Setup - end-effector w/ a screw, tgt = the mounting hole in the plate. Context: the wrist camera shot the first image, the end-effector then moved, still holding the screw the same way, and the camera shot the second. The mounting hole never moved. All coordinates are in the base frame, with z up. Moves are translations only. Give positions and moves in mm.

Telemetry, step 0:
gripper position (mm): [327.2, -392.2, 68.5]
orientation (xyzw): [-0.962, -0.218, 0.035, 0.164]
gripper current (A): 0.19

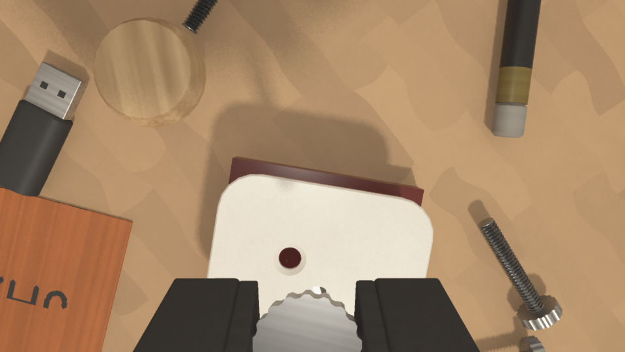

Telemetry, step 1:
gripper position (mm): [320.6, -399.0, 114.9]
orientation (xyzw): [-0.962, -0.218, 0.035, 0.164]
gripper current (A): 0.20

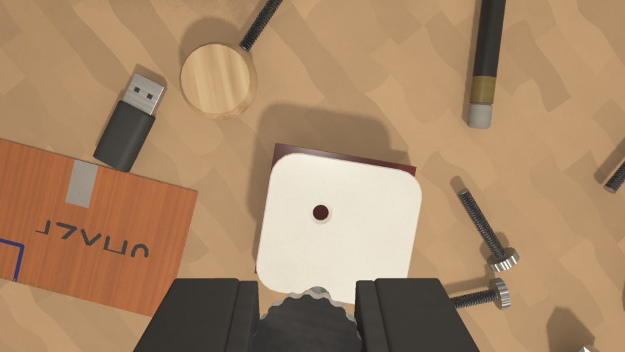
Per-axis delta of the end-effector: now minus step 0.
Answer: [-6.6, -6.8, 46.4]
